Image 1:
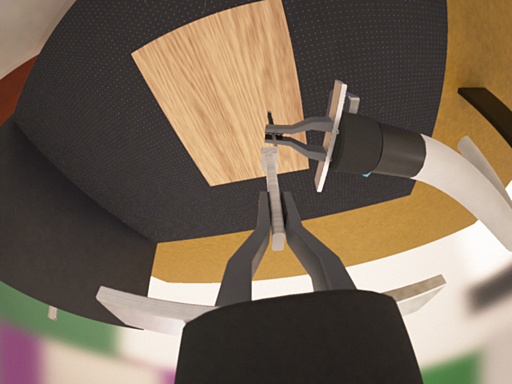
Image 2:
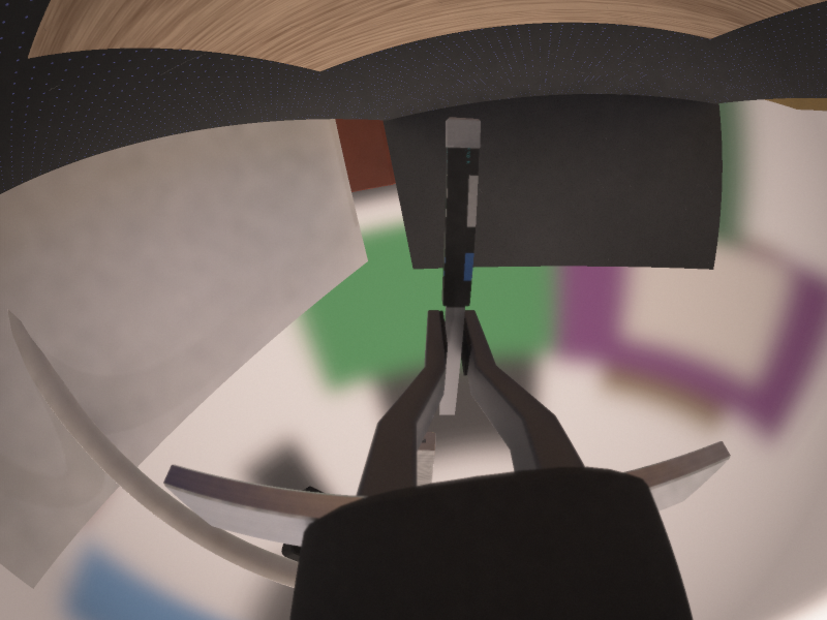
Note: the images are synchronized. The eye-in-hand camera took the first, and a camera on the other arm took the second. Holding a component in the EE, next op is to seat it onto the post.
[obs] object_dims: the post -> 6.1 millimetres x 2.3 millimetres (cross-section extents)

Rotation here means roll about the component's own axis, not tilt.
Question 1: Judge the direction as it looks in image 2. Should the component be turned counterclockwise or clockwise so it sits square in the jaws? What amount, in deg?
4° counterclockwise
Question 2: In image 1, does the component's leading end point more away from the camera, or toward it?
Away
